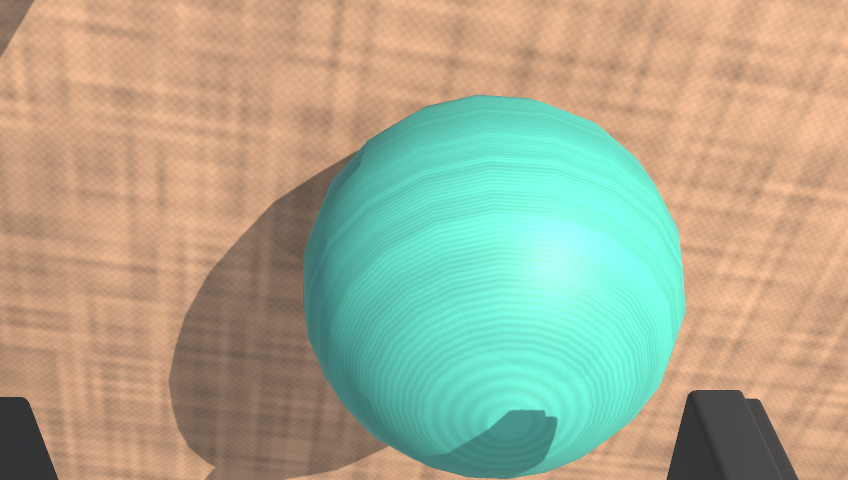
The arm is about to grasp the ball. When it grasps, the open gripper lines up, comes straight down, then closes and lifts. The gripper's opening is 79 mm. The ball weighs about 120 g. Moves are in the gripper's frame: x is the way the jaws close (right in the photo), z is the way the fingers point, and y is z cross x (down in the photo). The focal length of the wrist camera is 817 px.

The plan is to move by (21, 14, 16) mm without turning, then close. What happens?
The fingers miss it, and close on air.
